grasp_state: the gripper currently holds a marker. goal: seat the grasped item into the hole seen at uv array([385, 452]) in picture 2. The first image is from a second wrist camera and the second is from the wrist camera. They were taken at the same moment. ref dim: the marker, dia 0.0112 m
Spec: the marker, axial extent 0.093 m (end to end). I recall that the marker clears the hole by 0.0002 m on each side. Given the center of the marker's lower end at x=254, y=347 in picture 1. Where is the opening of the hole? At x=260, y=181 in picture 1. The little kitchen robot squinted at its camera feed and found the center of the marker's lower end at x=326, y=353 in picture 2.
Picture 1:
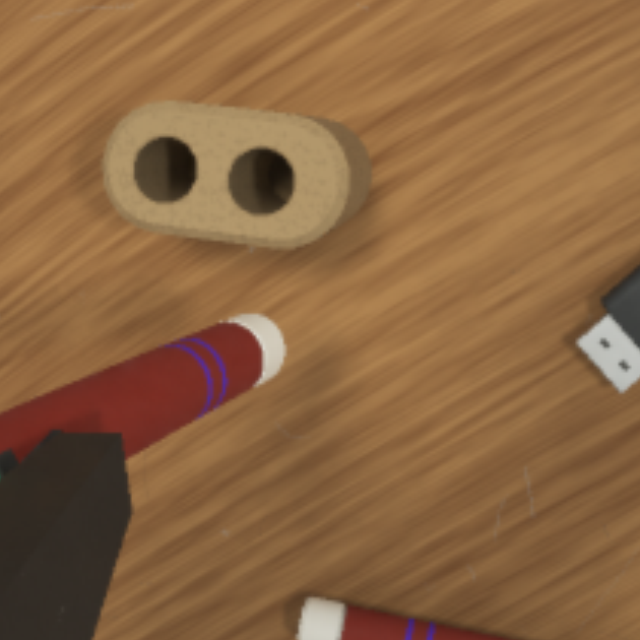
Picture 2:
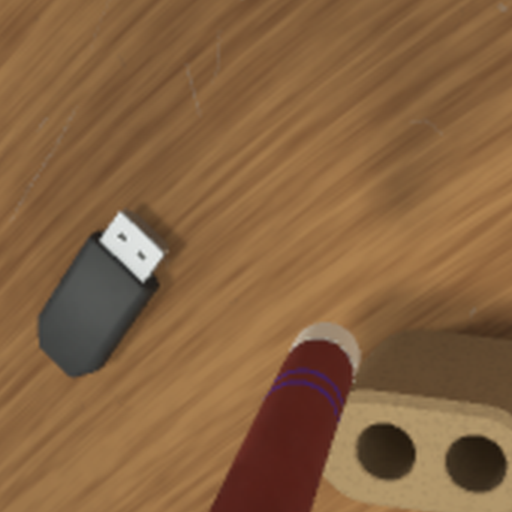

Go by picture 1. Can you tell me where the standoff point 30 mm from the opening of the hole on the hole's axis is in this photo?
x=218, y=190

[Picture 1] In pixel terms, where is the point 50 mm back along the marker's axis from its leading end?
x=90, y=426

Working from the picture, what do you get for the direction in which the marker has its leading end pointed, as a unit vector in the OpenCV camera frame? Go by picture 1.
[0.19, -0.30, 0.93]

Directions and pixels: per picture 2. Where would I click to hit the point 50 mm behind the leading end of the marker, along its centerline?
x=270, y=489

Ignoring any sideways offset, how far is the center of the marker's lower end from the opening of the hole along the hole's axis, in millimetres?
17.3 mm

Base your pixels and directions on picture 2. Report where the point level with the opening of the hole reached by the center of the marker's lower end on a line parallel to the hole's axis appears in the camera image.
x=358, y=321

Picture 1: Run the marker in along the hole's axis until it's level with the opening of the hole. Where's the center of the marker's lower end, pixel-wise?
x=274, y=328

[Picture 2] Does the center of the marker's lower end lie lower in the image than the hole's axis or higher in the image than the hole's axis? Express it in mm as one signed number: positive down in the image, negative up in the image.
-25.4

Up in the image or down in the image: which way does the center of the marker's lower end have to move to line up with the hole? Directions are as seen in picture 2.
Down

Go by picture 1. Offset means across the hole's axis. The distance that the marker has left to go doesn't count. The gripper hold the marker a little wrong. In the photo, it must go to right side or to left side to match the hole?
Left side
